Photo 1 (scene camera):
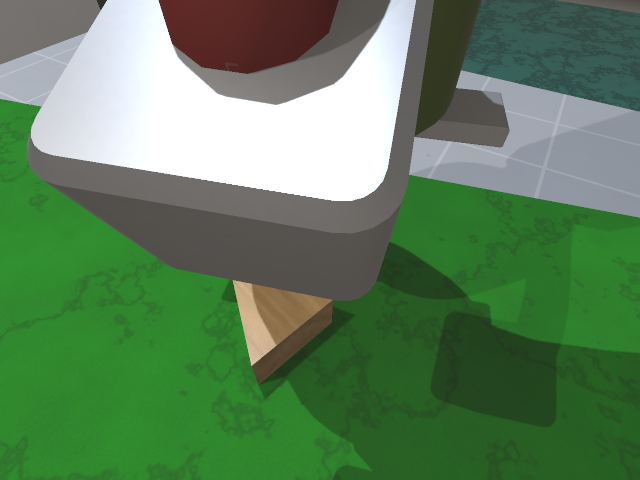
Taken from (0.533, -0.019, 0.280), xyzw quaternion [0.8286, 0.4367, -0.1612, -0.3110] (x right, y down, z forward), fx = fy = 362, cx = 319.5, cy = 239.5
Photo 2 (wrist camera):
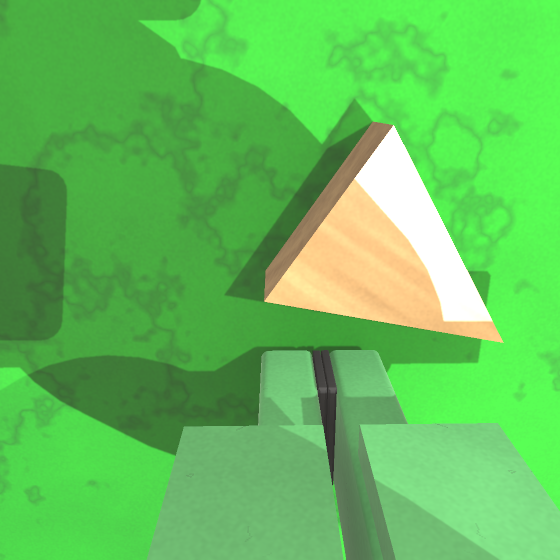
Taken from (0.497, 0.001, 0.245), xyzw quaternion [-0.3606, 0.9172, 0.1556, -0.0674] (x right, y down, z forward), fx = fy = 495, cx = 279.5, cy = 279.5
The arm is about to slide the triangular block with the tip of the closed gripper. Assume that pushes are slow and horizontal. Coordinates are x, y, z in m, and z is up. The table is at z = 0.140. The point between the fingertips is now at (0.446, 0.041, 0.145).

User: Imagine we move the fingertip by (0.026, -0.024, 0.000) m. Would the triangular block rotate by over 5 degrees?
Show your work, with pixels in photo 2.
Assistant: The push goes from (319, 395) to (310, 249).
In photo 2, it goes mostly up.
The center of mass is at (378, 248). Projected to the push's height, it's at (374, 243).
The push's line passes left of the center of mass.
Pushing up, left of the center of mass, turns it clockwise.
Answer: Yes.

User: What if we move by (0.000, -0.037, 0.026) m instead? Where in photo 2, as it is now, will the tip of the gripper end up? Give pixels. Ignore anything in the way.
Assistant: (490, 341)

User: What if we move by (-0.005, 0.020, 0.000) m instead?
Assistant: (274, 459)

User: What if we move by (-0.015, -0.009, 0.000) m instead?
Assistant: (391, 407)

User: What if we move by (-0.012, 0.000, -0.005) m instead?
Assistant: (353, 413)
